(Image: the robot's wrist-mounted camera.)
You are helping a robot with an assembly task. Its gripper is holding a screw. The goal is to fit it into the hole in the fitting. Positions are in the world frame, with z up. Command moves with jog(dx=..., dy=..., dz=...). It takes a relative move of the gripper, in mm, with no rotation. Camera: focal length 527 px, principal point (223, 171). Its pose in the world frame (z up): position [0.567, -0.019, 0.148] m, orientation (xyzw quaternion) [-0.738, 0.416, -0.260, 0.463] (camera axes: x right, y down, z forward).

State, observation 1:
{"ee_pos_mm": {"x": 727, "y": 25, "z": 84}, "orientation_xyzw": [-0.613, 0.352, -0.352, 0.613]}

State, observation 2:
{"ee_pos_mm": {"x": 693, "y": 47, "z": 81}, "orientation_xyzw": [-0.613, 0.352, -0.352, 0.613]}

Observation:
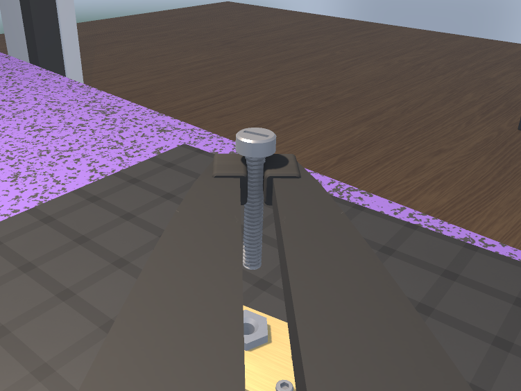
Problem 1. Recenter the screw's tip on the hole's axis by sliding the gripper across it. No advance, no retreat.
jog(dx=6, dy=5, dz=0)

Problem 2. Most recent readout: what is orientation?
[-0.613, 0.352, -0.352, 0.613]
